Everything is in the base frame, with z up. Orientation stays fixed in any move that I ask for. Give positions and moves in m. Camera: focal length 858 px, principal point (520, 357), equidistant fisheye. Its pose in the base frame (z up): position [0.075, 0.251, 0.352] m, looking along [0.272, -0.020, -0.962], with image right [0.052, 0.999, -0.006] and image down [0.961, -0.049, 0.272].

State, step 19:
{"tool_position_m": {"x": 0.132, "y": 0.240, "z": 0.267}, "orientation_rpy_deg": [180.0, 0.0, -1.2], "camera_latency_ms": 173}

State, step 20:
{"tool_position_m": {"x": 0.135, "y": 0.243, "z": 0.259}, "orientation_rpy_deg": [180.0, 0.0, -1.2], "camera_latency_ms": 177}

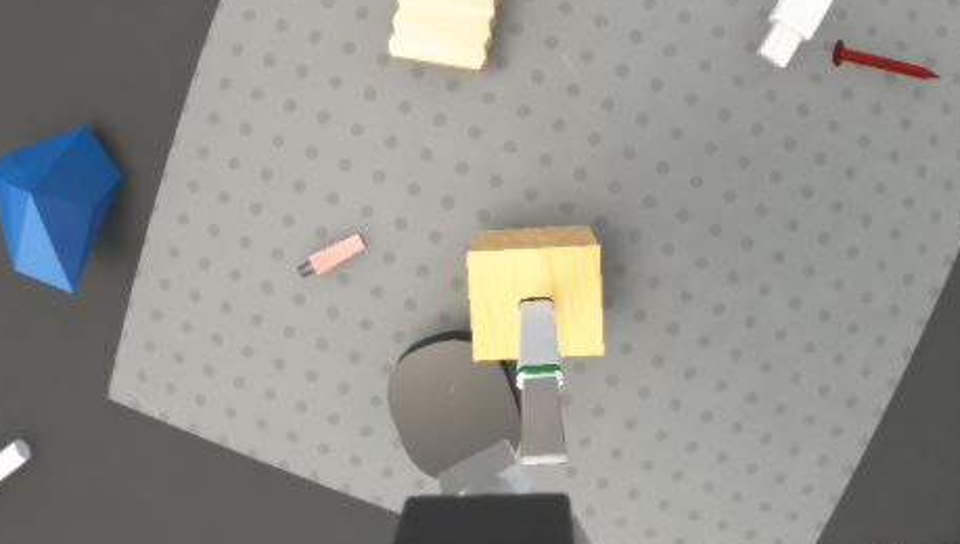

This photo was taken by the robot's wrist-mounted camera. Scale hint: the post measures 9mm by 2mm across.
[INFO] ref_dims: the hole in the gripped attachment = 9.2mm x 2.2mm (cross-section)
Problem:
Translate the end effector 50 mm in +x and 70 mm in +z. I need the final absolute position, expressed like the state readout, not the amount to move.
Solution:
{"x": 0.185, "y": 0.243, "z": 0.329}

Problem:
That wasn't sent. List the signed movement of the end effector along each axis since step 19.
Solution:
{"x": 0.003, "y": 0.003, "z": -0.008}
